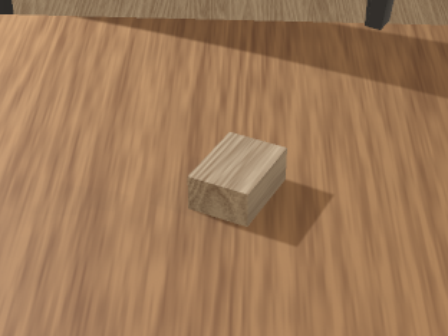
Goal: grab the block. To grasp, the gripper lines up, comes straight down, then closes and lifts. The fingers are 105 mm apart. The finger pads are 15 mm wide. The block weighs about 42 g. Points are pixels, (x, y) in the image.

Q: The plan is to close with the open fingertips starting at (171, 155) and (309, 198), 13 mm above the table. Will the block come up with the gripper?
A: Yes
